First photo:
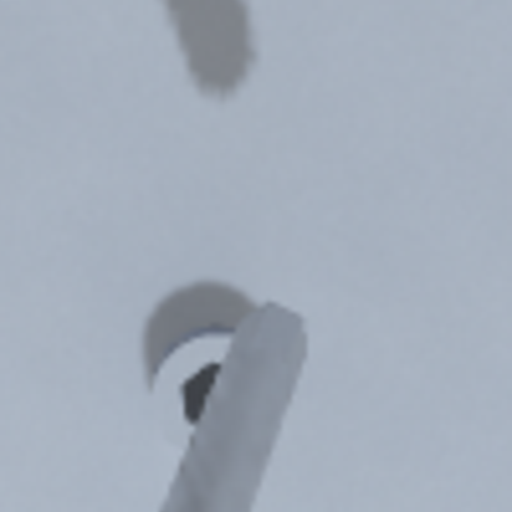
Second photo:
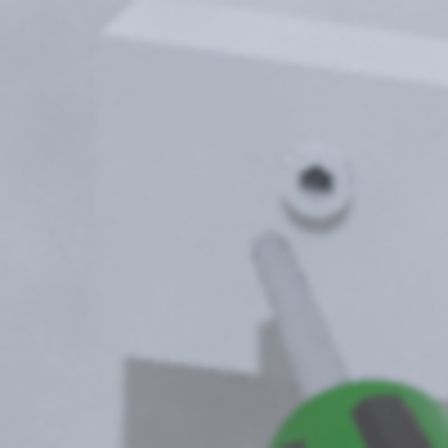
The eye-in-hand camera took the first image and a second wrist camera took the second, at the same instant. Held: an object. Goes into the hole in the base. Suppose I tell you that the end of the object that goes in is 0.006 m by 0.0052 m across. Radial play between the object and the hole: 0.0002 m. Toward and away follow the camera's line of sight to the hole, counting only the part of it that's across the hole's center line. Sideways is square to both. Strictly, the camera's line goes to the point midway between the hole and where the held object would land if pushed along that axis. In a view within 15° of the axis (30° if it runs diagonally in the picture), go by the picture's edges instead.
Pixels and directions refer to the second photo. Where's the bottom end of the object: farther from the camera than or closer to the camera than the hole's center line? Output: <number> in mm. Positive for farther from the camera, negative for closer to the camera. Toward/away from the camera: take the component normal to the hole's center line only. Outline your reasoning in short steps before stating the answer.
The second photo: tip at [269, 248], hole at [316, 183]
The first photo: tip at [274, 334], hole at [215, 397]
Let g be the gap along the axis, d the offset away from the second photo's camera, and s the offset to the right in the second photo
s ≈ -3.2 mm
In the second photo it looks 11.5 mm out along the axis: 0.33 g + 0.94 d + 0.02 s = 11.5
In the first photo it looks -3.8 mm out along the axis: 0.29 g - 0.91 d - 0.3 s = -3.8
Solving: g = 10.6 mm, d = 8.6 mm
Final answer: 8.6

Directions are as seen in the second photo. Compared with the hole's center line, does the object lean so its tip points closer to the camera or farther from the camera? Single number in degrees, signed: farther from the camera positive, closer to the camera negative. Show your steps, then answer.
Tip at [269, 248]
50 mm back along its center line: [319, 365]
If it were straight, that would be at [211, 394]
The difference has a component of 57.5 px closer to the camera
At about 7.44 px/mm, that's 57.5 / 7.44 = 7.7 mm
Its back end leans asin(7.7 / 50) = 9° that way, so its tip points farther from the camera
Final answer: 9

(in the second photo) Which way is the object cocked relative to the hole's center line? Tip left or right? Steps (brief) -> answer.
Tip at [269, 248]
50 mm back along its center line: [319, 365]
If it were straight, that would be at [211, 394]
The difference has a component of 90.4 px right
At about 8.43 px/mm, that's 90.4 / 8.43 = 10.7 mm
Its back end leans asin(10.7 / 50) = 12° that way, so its tip points left
Final answer: Left
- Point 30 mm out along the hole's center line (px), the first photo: [241, 510]
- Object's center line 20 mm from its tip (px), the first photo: [234, 439]
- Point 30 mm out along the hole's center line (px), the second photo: [292, 251]
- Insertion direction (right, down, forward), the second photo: [0.00, -0.44, 0.90]
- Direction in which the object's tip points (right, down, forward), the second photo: [-0.25, -0.38, 0.89]
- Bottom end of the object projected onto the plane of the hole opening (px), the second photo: [278, 224]
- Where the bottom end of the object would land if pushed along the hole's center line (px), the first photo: [263, 301]

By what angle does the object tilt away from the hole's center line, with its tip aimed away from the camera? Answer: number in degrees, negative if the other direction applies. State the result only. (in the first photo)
-4

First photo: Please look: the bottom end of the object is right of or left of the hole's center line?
Right

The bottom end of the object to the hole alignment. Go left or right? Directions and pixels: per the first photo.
Left
